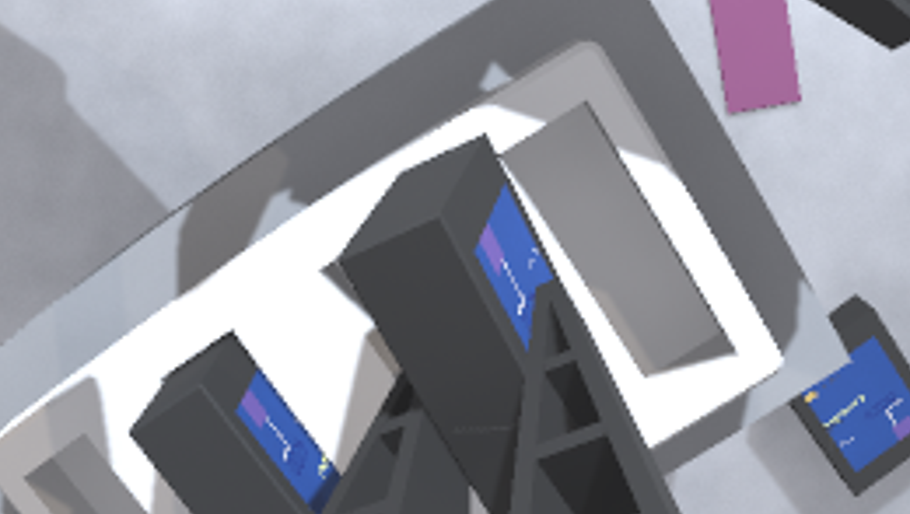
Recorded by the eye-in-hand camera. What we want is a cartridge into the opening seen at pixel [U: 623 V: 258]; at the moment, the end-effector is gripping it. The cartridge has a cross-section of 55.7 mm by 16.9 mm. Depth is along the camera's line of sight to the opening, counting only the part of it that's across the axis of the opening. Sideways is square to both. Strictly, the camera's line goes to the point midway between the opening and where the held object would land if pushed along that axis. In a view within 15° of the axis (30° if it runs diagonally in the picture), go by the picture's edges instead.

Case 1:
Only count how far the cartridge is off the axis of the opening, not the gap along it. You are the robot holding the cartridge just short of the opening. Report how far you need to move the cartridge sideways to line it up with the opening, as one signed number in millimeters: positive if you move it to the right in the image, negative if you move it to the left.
+20.3 mm

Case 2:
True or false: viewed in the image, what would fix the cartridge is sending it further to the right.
True

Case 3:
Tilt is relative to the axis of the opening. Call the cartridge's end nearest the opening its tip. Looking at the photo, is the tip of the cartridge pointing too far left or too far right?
It's pointing too far right.

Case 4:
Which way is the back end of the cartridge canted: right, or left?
It's canted left.

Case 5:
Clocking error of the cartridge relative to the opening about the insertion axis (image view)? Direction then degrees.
CW 6.1 deg

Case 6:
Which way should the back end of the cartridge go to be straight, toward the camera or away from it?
Toward the camera, by 4.5°.

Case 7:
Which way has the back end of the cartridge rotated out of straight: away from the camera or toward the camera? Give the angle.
Away from the camera, 4.5°

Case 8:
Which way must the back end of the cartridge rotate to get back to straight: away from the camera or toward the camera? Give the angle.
Toward the camera, 4.5°
